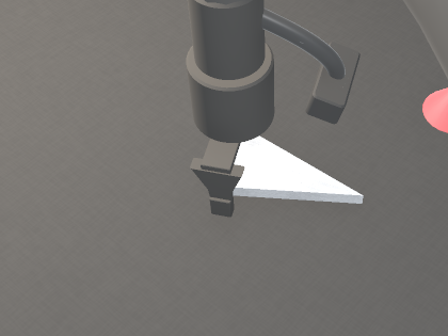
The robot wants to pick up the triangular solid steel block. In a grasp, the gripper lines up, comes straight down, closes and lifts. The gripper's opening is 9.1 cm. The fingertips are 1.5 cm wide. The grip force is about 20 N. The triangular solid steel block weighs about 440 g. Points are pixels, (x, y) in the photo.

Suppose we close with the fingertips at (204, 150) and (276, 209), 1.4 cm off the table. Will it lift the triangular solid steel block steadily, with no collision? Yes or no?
No
